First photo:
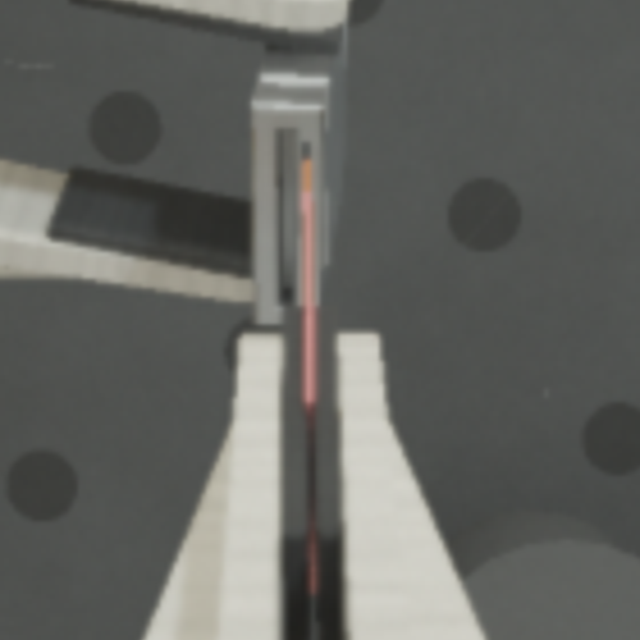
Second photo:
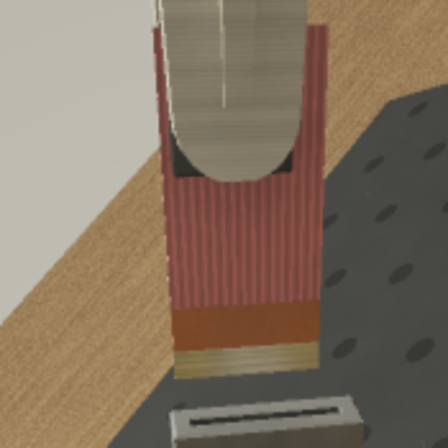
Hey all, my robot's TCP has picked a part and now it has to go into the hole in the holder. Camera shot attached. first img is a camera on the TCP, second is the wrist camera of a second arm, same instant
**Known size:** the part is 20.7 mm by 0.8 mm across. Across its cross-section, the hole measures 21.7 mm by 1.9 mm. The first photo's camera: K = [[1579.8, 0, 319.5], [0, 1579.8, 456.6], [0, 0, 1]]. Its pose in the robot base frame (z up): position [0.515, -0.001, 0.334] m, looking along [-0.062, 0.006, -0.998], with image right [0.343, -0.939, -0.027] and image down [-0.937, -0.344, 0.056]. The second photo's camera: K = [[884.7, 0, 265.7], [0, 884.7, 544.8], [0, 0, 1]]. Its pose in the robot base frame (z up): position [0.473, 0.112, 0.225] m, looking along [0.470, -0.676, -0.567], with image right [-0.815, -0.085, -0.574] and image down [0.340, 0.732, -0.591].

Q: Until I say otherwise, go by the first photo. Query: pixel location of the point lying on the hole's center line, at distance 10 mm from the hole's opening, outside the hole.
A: [276, 272]
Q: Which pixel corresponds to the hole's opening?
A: [286, 222]
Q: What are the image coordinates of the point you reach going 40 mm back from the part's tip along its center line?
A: [311, 480]
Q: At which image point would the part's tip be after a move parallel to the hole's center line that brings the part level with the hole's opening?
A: [312, 204]
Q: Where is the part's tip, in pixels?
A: [308, 231]
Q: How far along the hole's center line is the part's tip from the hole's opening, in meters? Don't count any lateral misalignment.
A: 0.0055 m
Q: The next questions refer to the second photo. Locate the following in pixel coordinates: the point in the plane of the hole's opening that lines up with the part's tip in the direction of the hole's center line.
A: [247, 406]
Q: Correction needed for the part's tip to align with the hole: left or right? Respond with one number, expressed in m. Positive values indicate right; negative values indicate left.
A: 0.0028
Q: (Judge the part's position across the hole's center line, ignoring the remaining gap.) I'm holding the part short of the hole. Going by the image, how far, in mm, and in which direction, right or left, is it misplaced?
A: 2.8 mm, left
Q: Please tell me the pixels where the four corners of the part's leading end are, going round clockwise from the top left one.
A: [174, 377], [316, 366], [317, 368], [175, 379]
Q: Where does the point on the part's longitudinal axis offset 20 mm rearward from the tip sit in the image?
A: [244, 228]
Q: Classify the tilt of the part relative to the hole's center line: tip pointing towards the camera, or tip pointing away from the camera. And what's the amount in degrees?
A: towards, 6 deg
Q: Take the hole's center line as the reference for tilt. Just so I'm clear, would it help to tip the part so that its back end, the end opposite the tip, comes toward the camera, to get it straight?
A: Yes
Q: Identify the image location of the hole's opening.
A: [266, 414]
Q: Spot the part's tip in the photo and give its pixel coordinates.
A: [246, 372]
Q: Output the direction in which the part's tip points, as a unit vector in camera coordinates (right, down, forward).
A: [0.00, 0.83, 0.55]
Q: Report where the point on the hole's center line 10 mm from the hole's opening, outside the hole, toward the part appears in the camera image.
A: [266, 351]
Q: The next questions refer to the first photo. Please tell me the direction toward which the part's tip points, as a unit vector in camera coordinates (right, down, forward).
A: [-0.01, -0.63, 0.77]
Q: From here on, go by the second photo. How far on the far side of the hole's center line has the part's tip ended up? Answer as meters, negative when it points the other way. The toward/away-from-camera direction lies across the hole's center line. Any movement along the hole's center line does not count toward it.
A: 0.0024
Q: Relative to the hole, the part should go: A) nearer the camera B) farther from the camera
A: A
